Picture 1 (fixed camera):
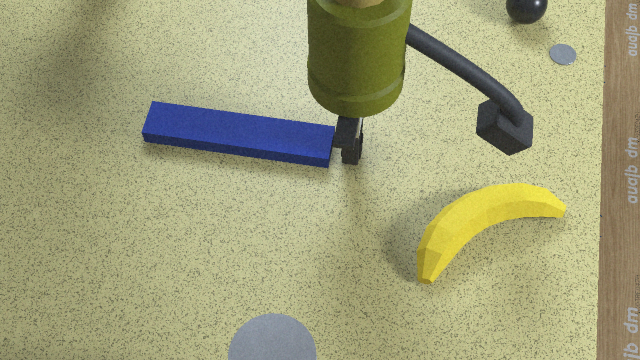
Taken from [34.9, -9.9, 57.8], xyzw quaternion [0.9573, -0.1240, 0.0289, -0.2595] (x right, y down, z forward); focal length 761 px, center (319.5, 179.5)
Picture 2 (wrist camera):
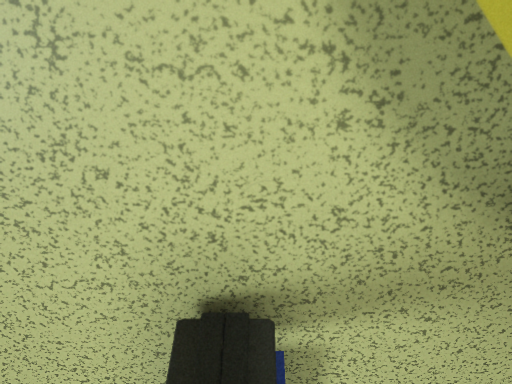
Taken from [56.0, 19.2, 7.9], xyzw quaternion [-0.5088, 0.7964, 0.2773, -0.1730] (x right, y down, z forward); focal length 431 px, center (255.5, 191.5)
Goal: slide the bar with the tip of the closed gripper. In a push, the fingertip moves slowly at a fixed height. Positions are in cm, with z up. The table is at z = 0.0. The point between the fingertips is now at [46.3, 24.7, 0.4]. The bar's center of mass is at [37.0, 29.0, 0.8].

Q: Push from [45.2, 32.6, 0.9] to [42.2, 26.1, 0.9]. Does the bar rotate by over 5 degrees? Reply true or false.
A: true
